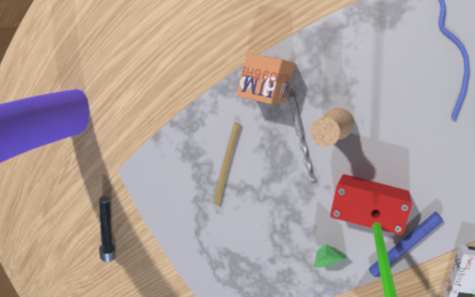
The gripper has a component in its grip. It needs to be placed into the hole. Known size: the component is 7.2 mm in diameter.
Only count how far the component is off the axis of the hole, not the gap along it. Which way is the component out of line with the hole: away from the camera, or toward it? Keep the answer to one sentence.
It is out of line away from the camera.
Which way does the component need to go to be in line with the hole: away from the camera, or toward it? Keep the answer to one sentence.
It needs to go toward the camera.
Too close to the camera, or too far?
Too far.
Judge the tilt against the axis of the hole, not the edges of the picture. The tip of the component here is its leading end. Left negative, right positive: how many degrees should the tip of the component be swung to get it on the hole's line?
7°
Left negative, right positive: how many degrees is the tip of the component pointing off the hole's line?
-7°
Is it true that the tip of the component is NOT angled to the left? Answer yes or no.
no
